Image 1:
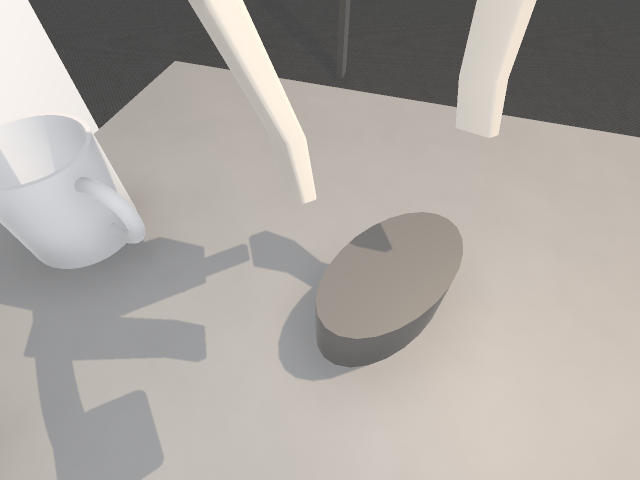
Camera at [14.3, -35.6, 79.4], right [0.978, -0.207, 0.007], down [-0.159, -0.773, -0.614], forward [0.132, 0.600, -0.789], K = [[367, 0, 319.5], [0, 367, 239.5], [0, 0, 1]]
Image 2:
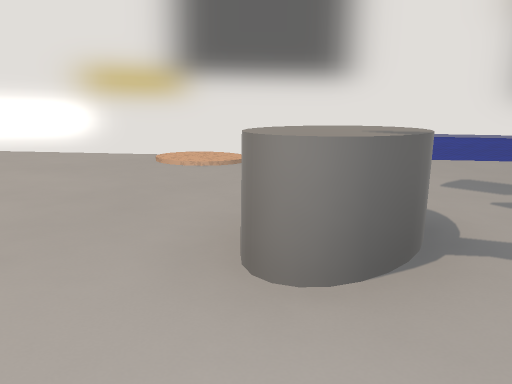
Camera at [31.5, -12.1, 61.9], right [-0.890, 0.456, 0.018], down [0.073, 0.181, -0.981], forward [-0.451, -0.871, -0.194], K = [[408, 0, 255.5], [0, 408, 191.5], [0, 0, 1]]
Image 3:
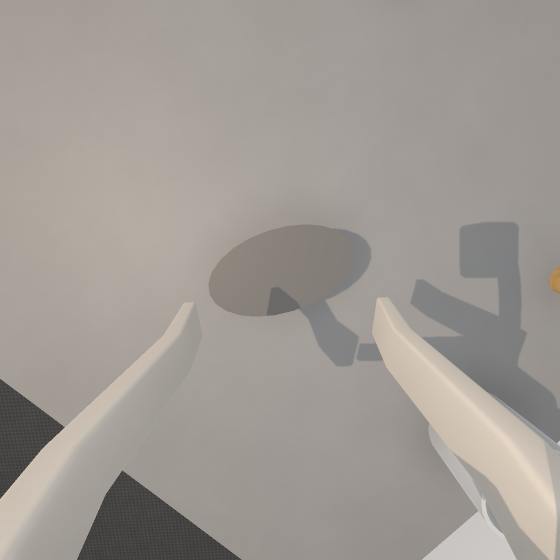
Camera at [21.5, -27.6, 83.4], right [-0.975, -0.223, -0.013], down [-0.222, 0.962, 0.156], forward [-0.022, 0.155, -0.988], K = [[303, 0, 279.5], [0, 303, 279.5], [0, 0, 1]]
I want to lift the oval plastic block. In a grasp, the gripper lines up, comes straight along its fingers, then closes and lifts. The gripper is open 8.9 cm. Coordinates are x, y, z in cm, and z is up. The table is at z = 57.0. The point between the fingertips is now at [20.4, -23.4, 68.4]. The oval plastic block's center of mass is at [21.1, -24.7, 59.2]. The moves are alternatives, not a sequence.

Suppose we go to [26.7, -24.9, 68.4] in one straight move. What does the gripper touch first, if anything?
Nothing

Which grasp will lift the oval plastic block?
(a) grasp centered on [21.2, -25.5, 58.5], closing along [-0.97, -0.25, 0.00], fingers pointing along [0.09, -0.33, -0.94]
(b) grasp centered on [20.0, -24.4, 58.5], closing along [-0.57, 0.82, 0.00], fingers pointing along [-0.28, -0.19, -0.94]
(b)

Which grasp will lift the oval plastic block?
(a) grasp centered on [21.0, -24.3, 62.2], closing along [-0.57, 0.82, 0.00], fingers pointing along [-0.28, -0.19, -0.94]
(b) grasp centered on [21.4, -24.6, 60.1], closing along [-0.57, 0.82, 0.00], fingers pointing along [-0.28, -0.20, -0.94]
(b)

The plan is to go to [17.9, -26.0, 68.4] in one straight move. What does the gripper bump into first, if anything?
Nothing

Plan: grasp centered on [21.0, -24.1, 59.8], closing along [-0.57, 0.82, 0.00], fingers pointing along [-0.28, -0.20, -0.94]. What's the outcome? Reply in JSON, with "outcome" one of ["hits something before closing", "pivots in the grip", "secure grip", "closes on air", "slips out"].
{"outcome": "secure grip"}

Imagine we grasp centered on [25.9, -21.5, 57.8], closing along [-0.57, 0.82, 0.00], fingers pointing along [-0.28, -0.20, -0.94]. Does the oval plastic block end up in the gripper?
No

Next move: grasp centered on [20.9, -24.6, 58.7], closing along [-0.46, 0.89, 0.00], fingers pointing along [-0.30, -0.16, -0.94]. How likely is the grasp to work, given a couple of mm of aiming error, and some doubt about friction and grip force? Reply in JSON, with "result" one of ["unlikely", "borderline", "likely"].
{"result": "likely"}

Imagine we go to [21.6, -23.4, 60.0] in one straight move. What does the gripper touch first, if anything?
The oval plastic block

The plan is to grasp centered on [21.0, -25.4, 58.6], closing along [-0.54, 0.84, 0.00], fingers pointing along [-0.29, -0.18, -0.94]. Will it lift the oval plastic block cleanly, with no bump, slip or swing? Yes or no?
Yes

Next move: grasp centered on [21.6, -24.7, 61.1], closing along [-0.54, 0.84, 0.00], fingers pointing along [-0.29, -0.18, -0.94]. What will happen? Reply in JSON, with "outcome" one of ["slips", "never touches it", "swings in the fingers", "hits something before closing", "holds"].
{"outcome": "holds"}
